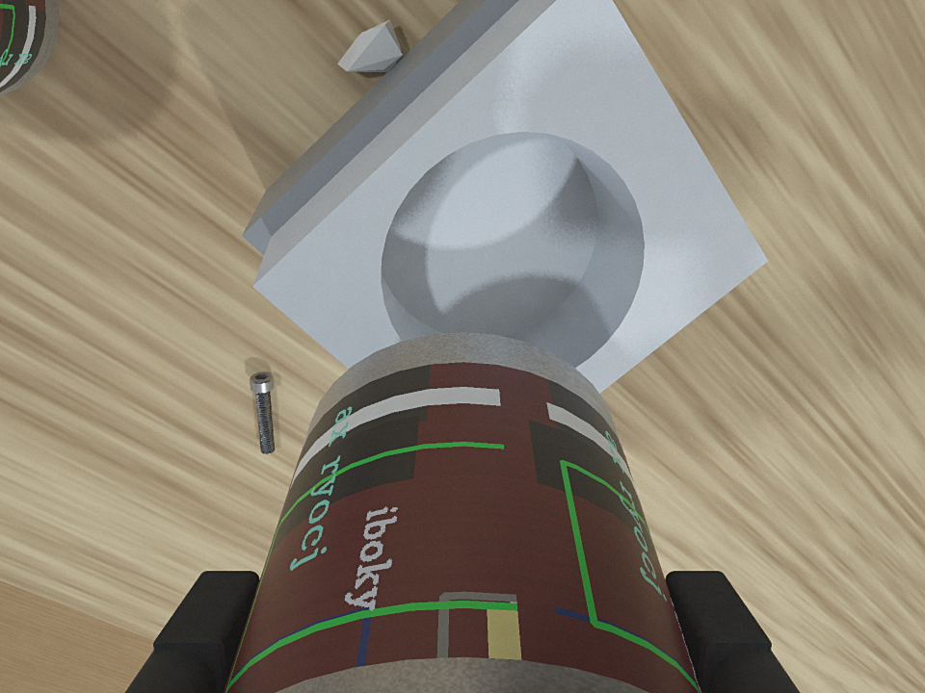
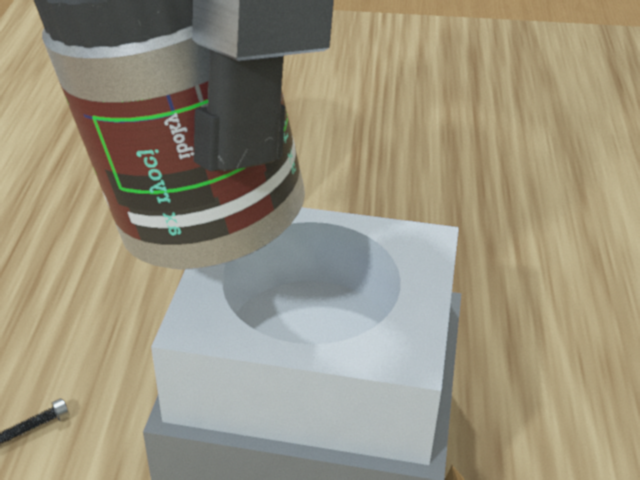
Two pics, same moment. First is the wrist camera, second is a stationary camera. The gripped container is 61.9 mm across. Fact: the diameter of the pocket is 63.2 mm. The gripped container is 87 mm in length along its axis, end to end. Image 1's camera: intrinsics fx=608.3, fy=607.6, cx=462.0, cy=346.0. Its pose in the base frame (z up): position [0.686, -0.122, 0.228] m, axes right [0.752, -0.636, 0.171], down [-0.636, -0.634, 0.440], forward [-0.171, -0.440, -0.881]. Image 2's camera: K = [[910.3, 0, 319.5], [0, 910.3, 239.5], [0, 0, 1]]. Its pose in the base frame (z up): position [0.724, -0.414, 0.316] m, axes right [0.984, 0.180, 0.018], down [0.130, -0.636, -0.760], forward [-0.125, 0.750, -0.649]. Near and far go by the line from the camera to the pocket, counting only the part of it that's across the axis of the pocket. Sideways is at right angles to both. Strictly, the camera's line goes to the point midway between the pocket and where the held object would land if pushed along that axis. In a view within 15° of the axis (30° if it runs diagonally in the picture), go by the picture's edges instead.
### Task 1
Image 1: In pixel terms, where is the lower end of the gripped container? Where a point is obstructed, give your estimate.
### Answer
(462, 455)

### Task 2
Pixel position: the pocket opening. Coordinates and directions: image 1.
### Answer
(516, 273)

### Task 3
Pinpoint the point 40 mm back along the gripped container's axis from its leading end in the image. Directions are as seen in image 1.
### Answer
(462, 643)

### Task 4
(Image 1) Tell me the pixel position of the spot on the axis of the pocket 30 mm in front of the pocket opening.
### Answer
(555, 326)

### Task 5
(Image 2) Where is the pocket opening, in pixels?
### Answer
(311, 278)

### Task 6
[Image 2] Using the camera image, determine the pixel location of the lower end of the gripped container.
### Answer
(214, 212)

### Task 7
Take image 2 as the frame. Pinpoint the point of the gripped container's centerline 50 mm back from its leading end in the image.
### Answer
(171, 77)

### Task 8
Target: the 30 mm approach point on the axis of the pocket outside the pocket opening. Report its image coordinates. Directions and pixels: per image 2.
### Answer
(312, 212)

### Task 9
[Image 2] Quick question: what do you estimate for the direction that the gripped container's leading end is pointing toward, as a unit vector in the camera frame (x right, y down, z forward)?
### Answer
[0.18, 0.78, 0.59]

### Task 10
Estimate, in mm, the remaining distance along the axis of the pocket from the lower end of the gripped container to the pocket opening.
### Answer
32 mm

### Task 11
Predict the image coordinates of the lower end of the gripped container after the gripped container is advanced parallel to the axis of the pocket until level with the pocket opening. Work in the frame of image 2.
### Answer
(219, 282)

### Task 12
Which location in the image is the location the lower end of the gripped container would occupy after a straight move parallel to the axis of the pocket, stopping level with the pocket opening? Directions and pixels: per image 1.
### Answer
(440, 380)

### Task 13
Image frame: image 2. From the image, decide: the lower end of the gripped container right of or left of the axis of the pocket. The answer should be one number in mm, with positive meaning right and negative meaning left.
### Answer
-33

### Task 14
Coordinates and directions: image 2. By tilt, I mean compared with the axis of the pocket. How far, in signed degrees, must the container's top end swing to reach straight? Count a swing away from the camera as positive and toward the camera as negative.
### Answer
-4°

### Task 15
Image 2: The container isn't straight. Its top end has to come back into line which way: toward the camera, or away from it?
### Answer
toward

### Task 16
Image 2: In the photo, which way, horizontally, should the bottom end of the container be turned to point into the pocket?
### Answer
Left

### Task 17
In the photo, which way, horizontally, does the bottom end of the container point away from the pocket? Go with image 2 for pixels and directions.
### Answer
Right

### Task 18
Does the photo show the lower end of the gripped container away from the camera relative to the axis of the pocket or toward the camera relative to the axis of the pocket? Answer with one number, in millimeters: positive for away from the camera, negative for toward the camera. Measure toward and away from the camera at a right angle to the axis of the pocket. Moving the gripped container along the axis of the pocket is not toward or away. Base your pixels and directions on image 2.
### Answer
-1

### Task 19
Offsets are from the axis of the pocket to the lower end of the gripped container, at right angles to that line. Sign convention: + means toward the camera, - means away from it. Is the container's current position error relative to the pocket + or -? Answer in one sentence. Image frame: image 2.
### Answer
The error is +.

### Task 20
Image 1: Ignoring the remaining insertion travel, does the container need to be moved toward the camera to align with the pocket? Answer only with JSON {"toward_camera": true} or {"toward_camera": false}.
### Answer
{"toward_camera": true}

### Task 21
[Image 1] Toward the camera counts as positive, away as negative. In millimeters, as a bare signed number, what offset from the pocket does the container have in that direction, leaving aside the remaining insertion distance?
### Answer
-18
